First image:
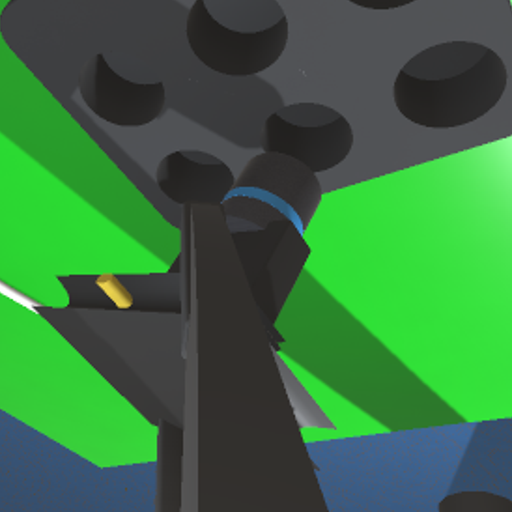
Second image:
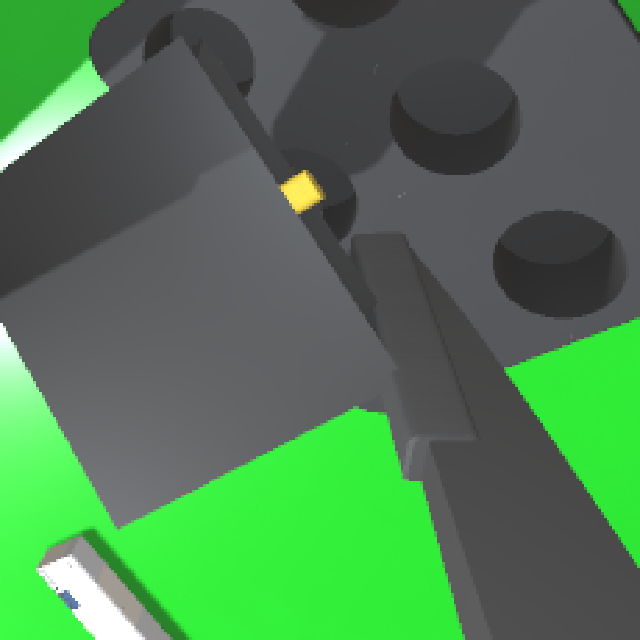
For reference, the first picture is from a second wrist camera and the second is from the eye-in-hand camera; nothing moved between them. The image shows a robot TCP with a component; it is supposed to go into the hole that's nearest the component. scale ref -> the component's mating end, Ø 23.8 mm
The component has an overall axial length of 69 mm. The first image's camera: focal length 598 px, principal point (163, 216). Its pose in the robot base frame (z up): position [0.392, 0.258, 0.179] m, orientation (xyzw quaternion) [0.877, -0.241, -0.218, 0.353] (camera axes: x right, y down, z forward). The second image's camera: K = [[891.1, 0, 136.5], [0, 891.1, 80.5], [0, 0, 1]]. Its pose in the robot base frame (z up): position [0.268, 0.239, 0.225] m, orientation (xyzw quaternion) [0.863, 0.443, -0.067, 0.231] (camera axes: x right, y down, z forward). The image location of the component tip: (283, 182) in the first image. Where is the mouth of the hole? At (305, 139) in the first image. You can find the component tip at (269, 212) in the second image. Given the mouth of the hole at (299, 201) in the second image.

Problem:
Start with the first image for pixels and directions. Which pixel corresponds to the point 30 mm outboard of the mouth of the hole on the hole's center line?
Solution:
(299, 211)
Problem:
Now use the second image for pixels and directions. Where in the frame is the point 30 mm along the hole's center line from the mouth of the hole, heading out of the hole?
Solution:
(276, 268)
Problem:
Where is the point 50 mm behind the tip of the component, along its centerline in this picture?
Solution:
(192, 261)
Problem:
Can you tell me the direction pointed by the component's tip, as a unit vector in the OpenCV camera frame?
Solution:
[0.40, -0.03, 0.92]
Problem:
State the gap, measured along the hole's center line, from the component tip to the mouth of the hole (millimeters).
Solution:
15.4 mm
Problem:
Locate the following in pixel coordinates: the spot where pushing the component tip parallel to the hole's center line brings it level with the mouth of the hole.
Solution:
(282, 181)
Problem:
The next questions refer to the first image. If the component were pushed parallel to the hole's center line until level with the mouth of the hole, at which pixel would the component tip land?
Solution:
(287, 147)
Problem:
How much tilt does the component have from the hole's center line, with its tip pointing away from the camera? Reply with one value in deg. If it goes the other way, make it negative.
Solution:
-4
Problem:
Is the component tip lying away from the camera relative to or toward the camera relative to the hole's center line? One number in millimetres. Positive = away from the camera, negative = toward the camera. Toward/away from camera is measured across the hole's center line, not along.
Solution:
3.7
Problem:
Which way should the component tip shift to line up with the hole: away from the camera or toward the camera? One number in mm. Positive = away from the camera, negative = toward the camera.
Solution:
-3.7
